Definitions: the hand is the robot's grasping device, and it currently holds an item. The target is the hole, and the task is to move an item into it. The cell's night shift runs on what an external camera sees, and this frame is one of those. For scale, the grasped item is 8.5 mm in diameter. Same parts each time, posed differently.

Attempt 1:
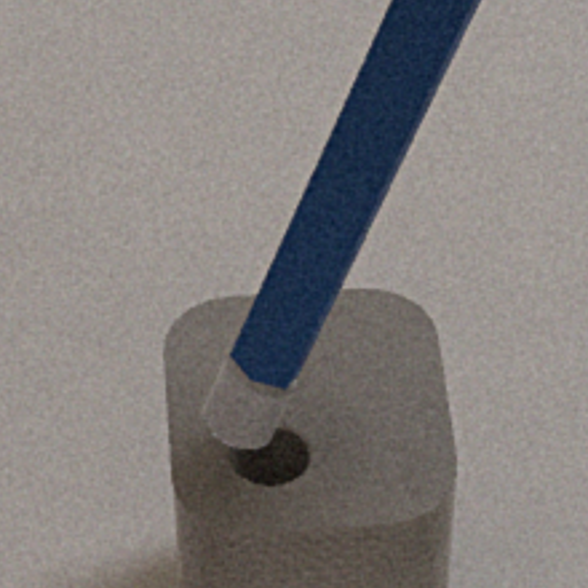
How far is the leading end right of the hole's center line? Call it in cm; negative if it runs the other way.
-0.42
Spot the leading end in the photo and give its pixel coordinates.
[234, 429]

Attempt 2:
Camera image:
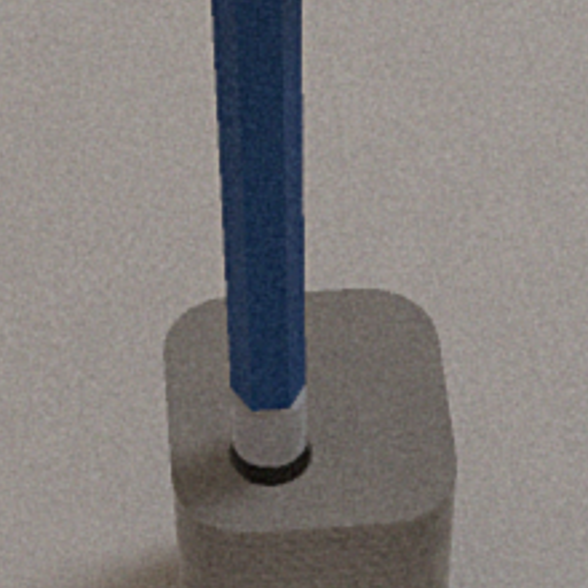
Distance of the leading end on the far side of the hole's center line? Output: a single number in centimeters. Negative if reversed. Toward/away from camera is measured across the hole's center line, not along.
+0.02
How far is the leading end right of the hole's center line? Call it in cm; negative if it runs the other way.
-0.01
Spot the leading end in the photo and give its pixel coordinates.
[270, 445]

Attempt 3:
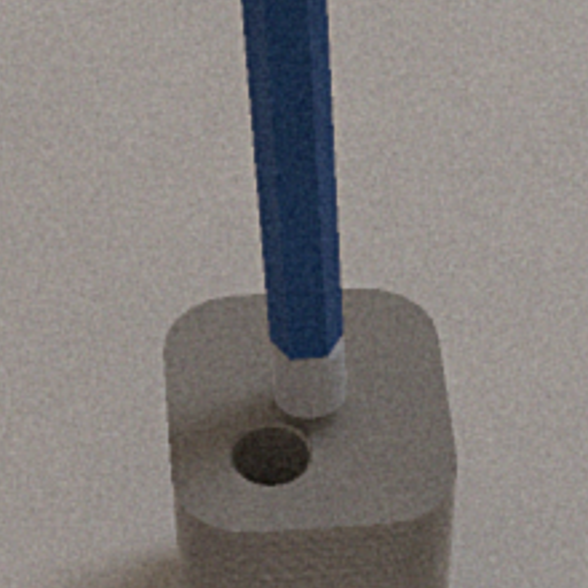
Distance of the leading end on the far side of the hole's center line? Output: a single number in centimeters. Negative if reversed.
+0.71
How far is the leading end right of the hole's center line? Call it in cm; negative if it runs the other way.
+0.48
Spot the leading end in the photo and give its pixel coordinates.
[310, 398]

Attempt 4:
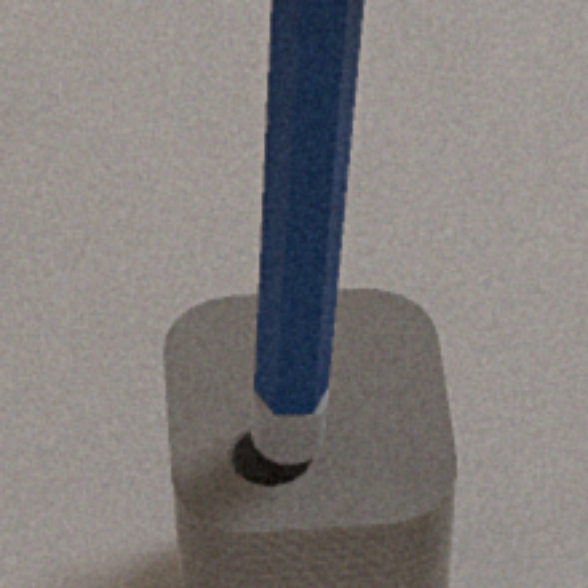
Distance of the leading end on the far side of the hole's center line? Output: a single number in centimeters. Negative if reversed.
+0.17
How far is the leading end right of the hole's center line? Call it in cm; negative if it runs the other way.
+0.20
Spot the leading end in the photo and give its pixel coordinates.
[287, 439]

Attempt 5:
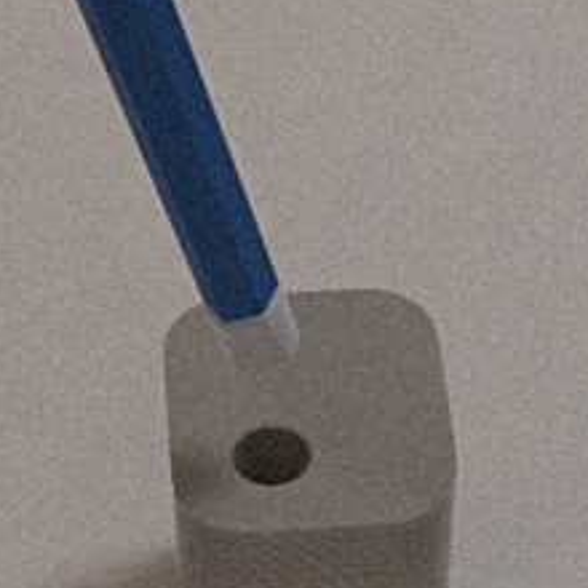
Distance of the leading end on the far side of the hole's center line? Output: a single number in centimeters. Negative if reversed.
+0.15
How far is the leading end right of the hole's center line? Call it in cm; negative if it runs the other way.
-0.04
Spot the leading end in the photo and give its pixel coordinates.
[263, 348]

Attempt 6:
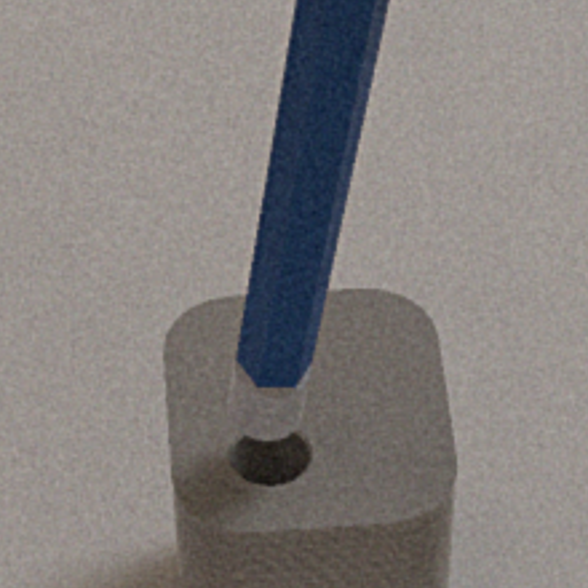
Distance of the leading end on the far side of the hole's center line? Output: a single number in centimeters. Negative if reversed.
-0.12
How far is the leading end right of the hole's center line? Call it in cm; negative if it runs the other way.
-0.07
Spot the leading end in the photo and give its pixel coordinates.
[263, 415]

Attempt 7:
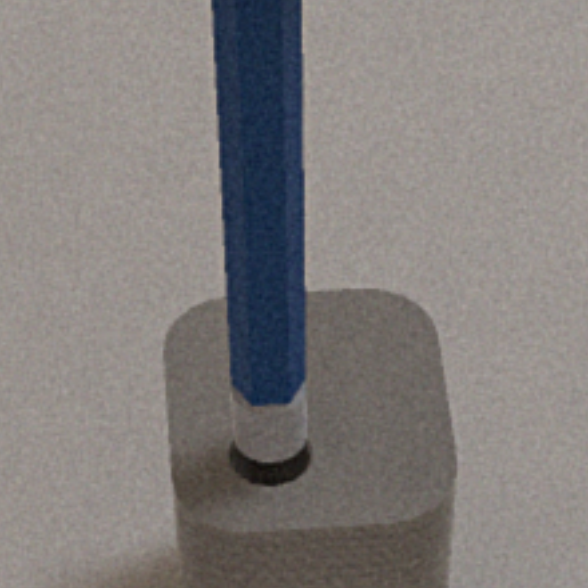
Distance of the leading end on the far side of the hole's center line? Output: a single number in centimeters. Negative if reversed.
0.00
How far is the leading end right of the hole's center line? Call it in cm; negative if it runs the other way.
0.00
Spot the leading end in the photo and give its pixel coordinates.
[270, 440]

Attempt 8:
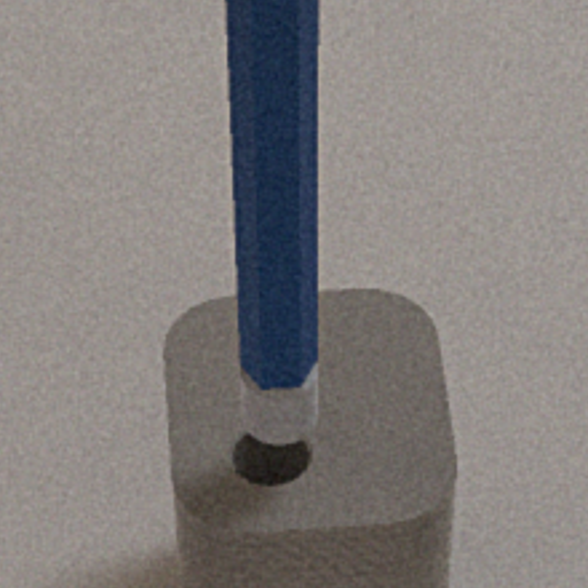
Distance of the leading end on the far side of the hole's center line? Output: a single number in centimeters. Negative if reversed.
-0.28
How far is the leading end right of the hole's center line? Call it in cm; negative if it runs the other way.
+0.11
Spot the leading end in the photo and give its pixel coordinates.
[279, 420]
